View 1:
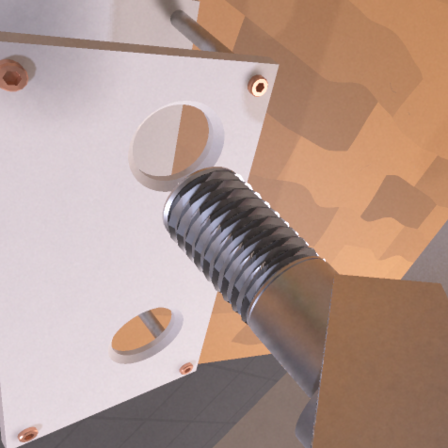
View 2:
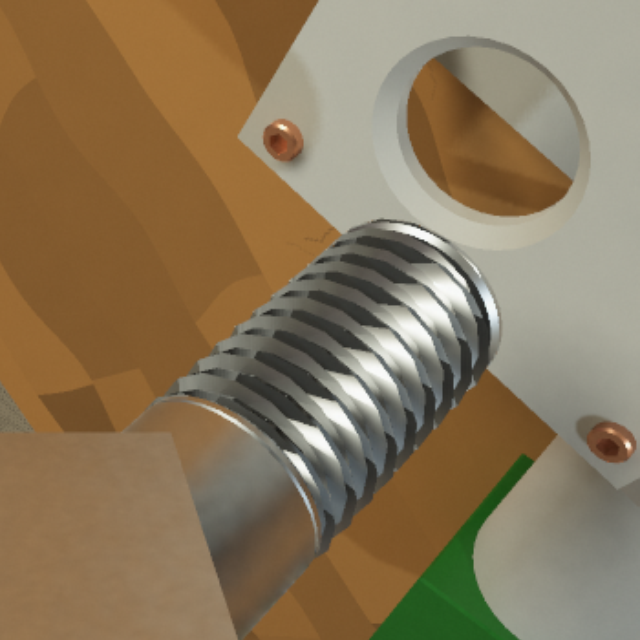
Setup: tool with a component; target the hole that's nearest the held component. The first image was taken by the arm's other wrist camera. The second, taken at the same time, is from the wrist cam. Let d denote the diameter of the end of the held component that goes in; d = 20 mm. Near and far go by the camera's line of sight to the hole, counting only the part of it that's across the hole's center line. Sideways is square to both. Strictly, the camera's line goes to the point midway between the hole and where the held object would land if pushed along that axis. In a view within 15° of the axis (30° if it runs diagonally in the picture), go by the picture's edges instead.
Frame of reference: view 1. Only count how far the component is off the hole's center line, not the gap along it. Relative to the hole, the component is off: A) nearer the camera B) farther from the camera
A
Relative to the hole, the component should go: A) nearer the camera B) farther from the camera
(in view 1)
B
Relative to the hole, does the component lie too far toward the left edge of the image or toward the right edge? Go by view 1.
It lies too far toward the left edge.
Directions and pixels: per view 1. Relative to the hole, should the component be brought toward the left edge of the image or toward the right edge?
It should be brought toward the right edge.
